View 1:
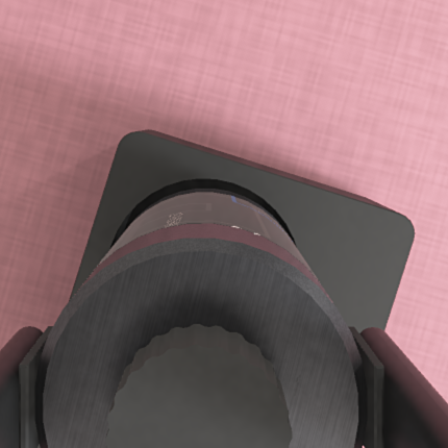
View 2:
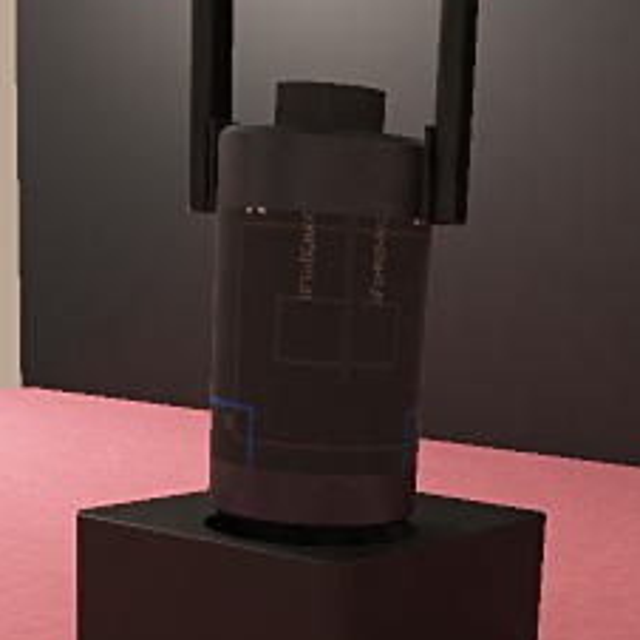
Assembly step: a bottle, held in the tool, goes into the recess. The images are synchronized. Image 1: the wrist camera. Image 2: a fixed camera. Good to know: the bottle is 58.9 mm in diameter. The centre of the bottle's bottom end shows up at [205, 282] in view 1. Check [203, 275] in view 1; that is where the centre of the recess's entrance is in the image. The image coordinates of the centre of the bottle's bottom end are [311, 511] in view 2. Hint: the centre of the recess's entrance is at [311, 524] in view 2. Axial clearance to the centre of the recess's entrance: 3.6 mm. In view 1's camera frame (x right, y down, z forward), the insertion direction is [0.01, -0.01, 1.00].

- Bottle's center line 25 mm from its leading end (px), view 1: [204, 301]
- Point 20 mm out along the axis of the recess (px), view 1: [203, 290]
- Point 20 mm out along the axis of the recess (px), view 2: [314, 455]
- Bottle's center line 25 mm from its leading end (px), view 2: [315, 424]
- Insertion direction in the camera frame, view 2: [-0.05, 0.97, 0.24]
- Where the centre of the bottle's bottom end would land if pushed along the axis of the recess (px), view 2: [311, 524]
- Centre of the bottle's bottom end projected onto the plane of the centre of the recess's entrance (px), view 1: [205, 279]
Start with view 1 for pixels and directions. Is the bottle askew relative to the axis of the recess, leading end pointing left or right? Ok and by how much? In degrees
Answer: 1 degree right
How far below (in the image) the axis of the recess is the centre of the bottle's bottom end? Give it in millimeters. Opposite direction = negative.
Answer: 1.2
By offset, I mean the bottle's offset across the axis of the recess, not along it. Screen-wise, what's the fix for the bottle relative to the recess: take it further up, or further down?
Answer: Take it further up on the screen.
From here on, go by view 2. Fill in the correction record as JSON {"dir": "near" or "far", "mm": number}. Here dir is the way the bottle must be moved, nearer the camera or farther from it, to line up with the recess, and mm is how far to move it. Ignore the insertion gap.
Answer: {"dir": "near", "mm": 1.3}
